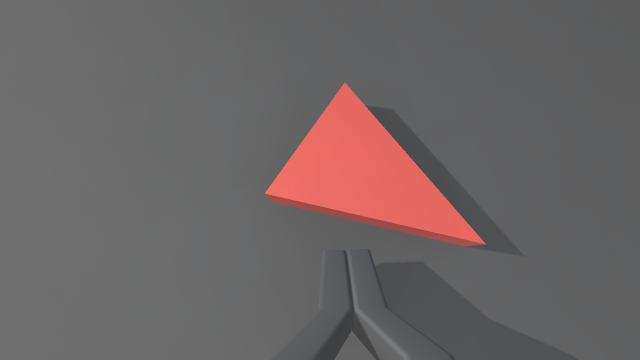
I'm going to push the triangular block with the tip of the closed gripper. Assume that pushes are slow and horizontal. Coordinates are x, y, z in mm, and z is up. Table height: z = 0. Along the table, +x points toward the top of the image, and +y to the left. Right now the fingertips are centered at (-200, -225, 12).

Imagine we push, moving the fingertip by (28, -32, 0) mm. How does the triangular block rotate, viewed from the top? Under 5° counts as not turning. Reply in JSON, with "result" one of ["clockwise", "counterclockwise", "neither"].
{"result": "counterclockwise"}

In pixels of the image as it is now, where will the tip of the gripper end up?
(421, 190)
